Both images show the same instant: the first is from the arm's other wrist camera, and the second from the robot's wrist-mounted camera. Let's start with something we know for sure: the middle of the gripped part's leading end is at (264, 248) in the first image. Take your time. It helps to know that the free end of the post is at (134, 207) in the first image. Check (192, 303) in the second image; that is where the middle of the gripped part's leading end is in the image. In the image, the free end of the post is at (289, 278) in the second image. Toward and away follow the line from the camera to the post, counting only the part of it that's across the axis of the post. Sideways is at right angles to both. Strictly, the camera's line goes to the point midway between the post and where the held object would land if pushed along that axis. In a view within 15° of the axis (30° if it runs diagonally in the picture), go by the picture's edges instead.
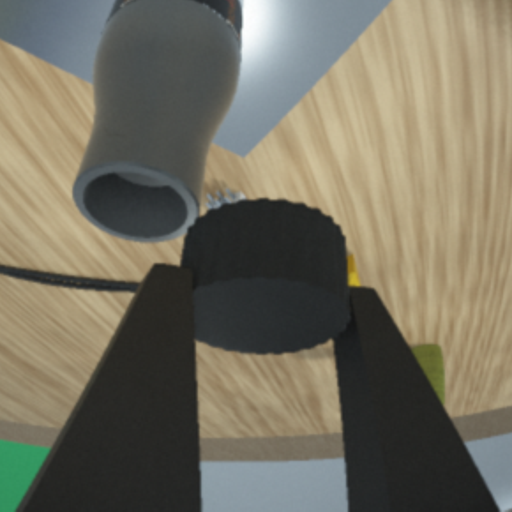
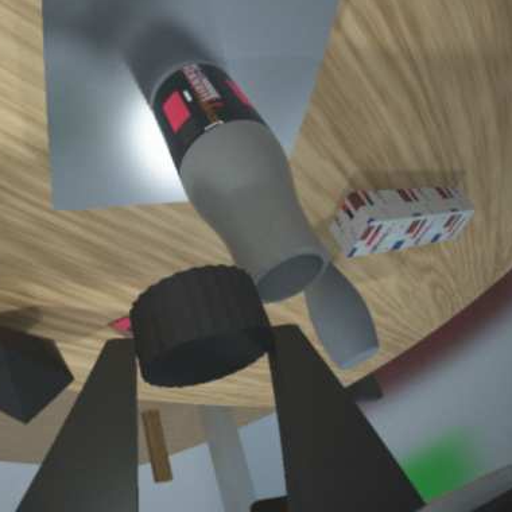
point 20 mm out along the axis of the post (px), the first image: (110, 309)
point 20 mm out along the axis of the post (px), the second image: (322, 349)
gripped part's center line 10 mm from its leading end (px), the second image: (204, 341)
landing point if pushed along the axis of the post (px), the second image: (192, 303)
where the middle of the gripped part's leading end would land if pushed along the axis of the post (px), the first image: (264, 247)
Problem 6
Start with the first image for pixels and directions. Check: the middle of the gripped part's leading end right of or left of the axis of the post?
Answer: right
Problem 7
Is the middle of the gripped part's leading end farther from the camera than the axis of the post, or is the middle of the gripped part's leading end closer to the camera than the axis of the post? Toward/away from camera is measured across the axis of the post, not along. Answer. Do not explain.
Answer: farther
